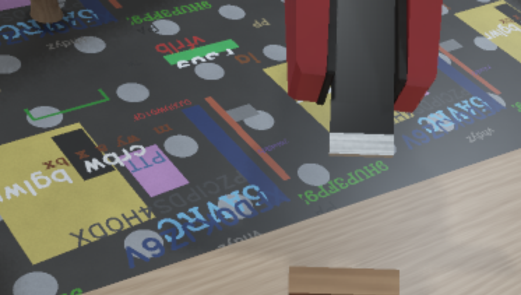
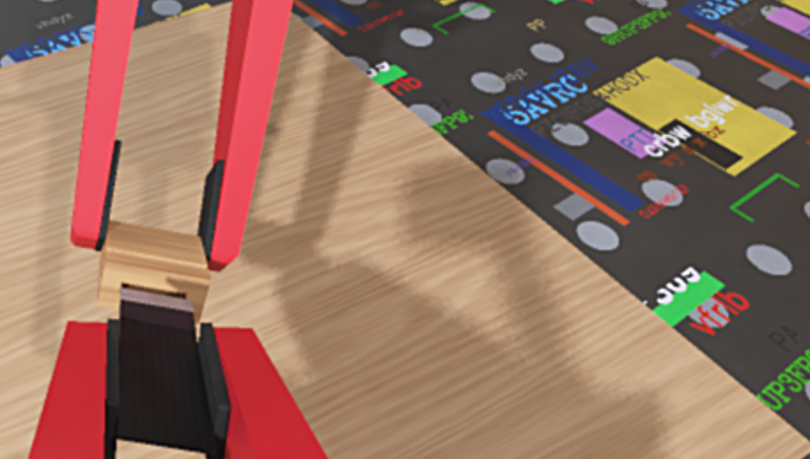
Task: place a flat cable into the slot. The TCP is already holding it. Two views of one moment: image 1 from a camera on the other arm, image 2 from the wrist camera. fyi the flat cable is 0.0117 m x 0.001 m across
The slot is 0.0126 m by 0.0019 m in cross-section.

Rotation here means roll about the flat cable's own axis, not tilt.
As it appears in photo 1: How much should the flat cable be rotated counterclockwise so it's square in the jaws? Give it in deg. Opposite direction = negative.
-8
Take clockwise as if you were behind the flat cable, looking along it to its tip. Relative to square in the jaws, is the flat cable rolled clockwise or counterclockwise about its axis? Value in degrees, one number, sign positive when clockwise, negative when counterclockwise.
8
